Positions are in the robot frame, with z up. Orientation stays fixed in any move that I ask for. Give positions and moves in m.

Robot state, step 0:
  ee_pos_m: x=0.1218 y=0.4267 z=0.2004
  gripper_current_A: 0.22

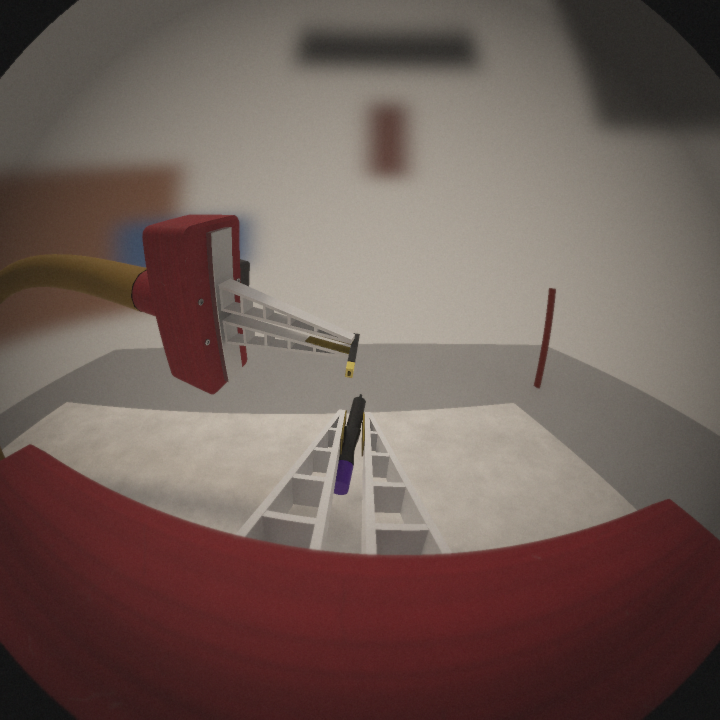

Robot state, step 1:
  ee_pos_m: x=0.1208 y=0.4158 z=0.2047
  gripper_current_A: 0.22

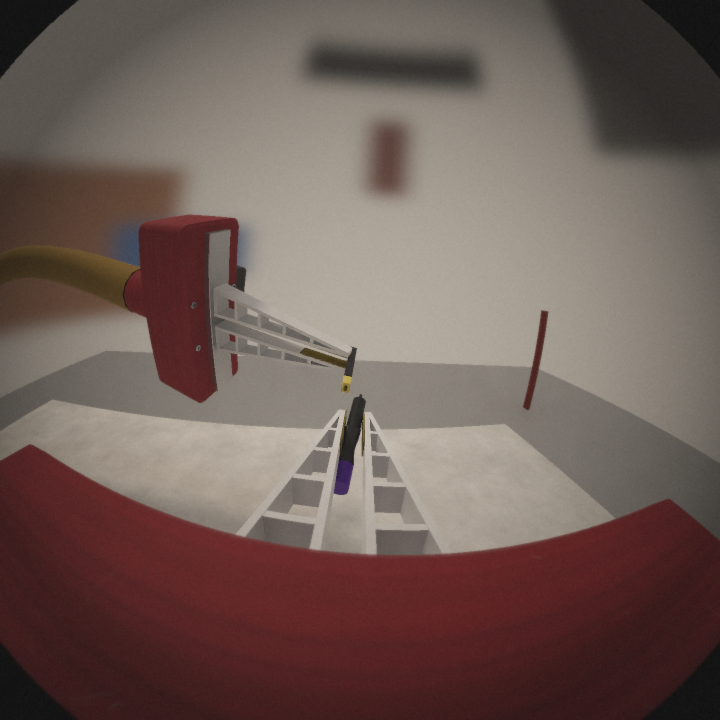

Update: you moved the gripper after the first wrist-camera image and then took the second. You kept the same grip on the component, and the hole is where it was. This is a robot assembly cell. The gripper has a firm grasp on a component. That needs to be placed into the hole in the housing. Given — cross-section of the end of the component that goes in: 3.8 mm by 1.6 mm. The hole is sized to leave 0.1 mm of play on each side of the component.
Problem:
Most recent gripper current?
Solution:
0.22 A
